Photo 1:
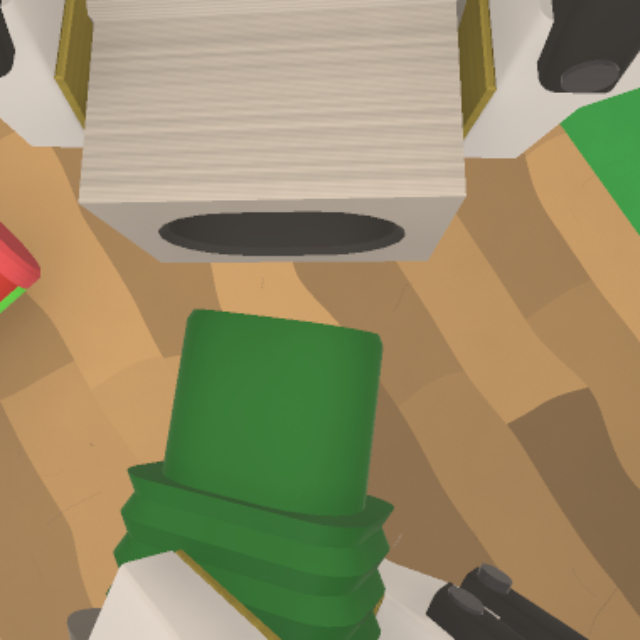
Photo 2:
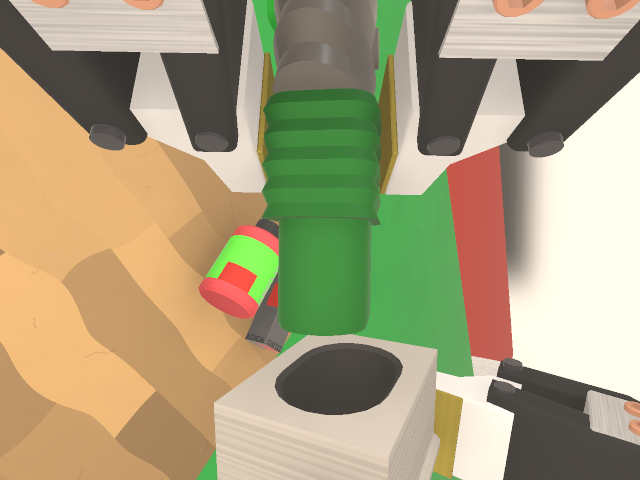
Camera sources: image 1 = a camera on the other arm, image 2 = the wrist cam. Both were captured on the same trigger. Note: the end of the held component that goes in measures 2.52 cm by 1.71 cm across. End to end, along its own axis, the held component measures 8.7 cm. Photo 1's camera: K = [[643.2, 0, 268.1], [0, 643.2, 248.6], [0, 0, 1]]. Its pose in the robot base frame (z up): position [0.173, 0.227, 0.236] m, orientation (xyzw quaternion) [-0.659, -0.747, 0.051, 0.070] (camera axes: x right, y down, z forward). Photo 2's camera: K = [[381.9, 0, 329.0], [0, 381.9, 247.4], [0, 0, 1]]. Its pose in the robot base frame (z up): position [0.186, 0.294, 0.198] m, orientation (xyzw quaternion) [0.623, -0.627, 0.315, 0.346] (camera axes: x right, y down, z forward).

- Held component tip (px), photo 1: (284, 322)
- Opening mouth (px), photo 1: (280, 236)
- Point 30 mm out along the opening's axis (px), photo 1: (277, 492)
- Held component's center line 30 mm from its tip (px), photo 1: (249, 574)
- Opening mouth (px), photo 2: (341, 372)
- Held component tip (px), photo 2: (326, 321)
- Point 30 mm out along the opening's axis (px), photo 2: (342, 223)
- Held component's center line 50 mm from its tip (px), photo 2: (329, 70)
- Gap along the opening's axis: 1.03 cm
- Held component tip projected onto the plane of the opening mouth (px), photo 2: (326, 369)
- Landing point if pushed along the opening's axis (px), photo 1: (285, 242)

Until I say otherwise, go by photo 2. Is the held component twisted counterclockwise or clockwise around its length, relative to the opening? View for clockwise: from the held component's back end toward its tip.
Counterclockwise

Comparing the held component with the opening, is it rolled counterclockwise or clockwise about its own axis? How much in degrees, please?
Counterclockwise, 17°

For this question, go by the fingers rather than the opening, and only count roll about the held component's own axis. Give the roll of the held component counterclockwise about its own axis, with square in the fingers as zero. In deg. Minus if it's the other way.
-9

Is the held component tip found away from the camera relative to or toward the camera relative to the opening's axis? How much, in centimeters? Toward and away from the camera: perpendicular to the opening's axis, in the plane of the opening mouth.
Away, 0.12 cm

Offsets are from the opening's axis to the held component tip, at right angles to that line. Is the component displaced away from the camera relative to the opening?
Yes

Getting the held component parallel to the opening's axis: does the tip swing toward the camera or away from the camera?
Away

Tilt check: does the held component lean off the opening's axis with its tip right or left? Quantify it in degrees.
Left, 1°
